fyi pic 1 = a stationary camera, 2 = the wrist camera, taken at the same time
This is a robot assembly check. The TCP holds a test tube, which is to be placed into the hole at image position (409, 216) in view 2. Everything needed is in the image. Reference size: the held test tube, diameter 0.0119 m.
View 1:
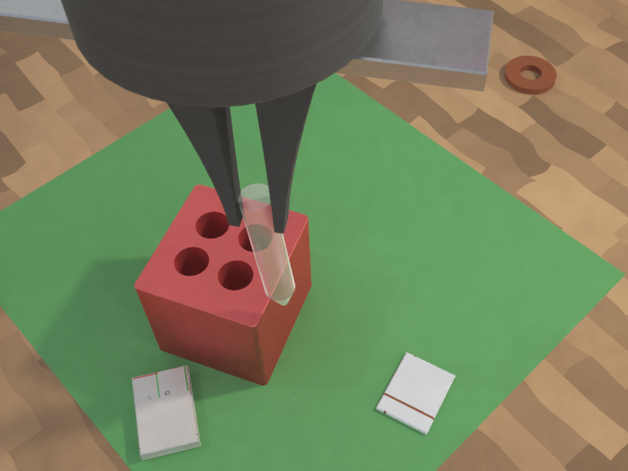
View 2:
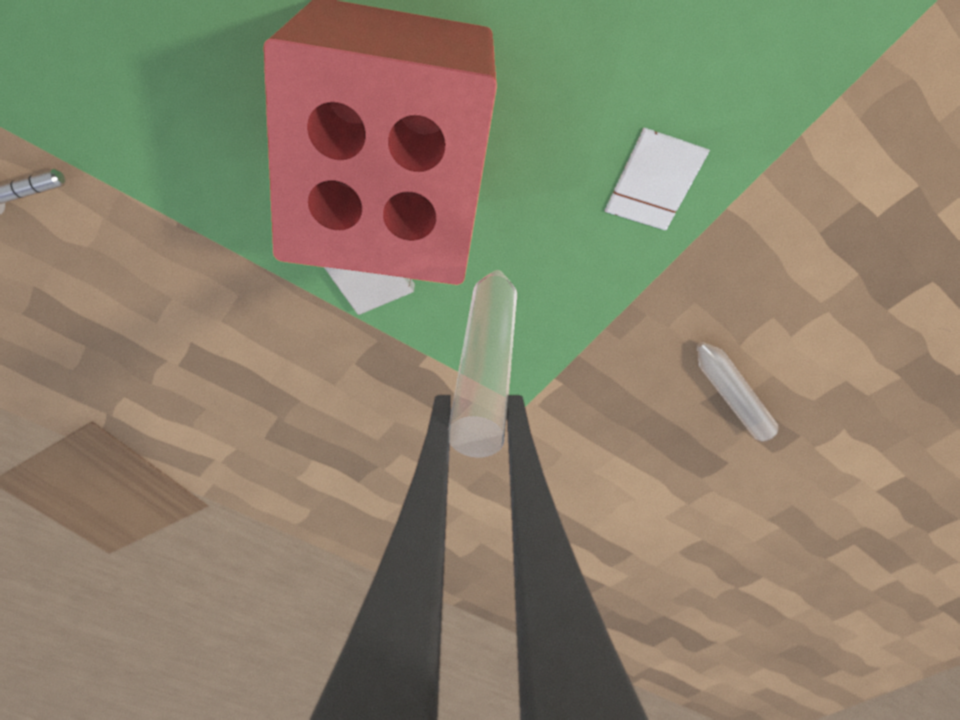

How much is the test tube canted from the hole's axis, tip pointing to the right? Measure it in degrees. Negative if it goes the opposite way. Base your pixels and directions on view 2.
5

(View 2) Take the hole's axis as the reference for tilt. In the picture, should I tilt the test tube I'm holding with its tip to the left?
Yes

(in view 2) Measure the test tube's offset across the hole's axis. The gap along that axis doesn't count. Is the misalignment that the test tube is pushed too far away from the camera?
Yes

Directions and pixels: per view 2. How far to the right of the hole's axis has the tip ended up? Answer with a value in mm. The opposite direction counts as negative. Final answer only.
26.0

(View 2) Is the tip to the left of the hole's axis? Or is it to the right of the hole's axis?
right
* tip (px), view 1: (283, 302)
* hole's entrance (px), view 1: (235, 275)
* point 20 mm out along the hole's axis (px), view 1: (230, 248)
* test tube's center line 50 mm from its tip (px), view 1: (263, 226)
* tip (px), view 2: (497, 274)
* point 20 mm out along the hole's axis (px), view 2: (403, 251)
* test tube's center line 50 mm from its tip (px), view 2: (482, 387)
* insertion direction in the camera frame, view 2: [0.00, -0.62, 0.78]
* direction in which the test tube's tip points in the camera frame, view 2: [0.09, -0.62, 0.78]
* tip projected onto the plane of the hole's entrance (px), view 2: (496, 260)
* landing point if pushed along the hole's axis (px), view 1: (285, 312)
